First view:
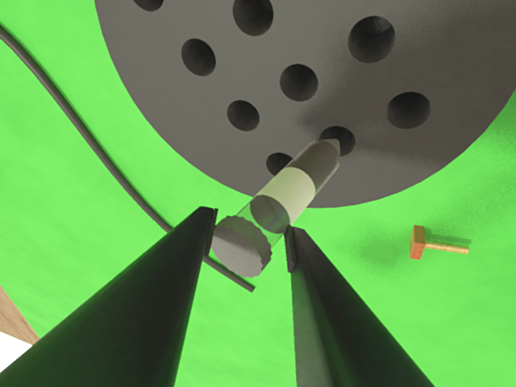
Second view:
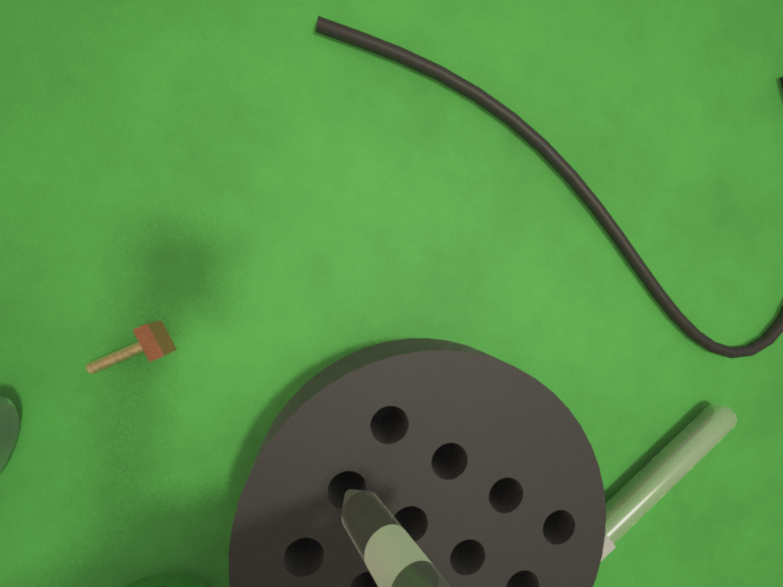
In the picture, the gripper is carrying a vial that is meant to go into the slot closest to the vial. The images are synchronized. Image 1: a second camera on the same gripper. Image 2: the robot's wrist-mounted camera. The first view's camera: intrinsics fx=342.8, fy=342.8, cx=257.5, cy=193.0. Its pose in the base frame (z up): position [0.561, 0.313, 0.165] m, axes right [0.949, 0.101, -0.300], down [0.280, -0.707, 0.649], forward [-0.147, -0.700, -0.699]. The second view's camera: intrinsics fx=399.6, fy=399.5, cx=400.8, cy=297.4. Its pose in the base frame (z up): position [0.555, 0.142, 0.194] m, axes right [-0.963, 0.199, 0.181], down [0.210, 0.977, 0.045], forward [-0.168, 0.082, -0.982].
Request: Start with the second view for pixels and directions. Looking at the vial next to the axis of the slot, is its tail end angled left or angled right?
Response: Right
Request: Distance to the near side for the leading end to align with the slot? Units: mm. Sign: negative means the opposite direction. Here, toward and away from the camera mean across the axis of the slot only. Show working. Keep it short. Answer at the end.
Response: The second view: leading end at (349, 494), slot at (347, 490)
The first view: leading end at (335, 142), slot at (336, 141)
Let g be the gap along the axis, d the offset away from the second view's camera, and s the offset to the right in the second view
s ≈ 0.6 mm
In the second view it looks 1.5 mm out along the axis: 0.47 g + 0.88 d = 1.5
In the first view it looks 0.6 mm out along the axis: 0.55 g - 0.82 d - 0.14 s = 0.6
Solving: g = 2.1 mm, d = 0.6 mm
Answer: 0.6
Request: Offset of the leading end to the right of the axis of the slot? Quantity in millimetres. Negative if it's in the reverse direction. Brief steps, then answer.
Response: Leading end at (349, 494), slot at (347, 490)
Gap along the axis ≈ 2.1 mm
Pushed straight in, it lands at (349, 491)
Its miss has a component of 1.6 px right
Scale that way ≈ 2.53 px/mm
Offset = 1.6 / 2.53 = 0.6 mm
Answer: 0.6
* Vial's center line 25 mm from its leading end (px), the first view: (310, 170)
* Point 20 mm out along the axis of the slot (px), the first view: (329, 169)
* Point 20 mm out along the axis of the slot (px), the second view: (350, 519)
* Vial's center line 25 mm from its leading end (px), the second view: (372, 528)
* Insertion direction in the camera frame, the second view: [-0.18, -0.05, 0.98]
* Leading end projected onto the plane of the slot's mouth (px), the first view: (336, 140)
